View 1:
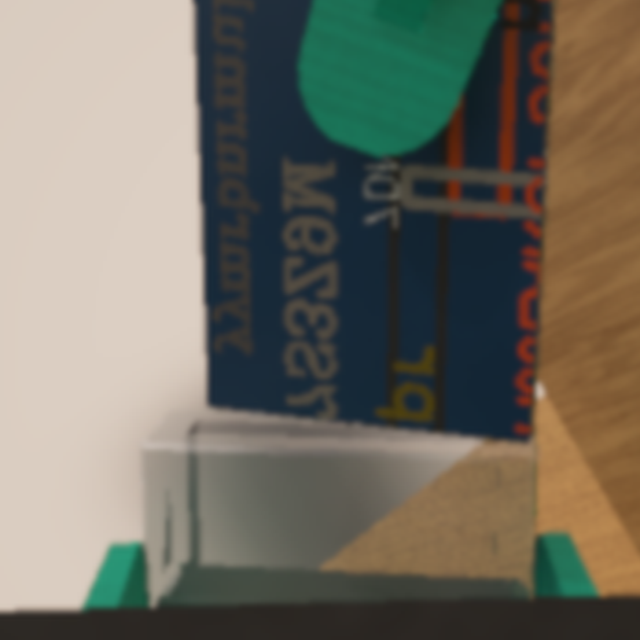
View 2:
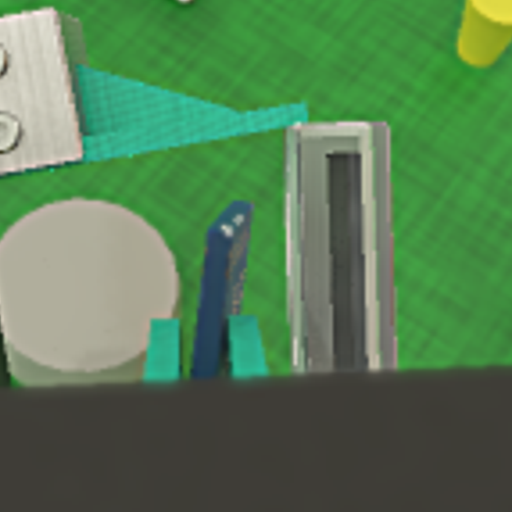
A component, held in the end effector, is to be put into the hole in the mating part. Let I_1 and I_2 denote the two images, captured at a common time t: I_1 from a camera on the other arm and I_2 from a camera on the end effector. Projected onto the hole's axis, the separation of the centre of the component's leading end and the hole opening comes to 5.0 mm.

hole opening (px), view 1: (343, 432)
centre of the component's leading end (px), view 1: (368, 421)
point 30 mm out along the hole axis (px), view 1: (343, 60)
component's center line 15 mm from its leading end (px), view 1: (369, 219)
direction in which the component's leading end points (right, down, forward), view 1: [-0.02, 0.94, 0.33]
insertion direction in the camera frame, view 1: [-0.01, 0.97, 0.24]
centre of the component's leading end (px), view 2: (230, 316)
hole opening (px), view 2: (347, 272)
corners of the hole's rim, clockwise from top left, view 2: (326, 153), (360, 151), (369, 389), (335, 391)
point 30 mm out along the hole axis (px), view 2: (388, 310)
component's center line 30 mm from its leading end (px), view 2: (204, 376)
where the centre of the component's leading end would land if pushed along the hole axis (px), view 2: (228, 310)
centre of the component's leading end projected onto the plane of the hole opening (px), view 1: (367, 486)
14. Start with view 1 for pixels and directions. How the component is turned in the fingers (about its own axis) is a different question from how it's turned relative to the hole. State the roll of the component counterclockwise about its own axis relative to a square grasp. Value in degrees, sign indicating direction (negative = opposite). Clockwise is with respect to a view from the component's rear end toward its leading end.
-9
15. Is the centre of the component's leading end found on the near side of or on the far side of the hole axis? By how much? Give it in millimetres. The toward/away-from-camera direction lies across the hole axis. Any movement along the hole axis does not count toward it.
near side, 13.2 mm
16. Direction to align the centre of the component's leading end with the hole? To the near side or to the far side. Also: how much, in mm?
far side, 13.2 mm
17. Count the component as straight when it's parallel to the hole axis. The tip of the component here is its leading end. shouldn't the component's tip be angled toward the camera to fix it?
yes
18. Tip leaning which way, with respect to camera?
Away from the camera.
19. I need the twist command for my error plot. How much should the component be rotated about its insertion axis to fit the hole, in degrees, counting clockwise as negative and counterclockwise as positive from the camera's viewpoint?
9°
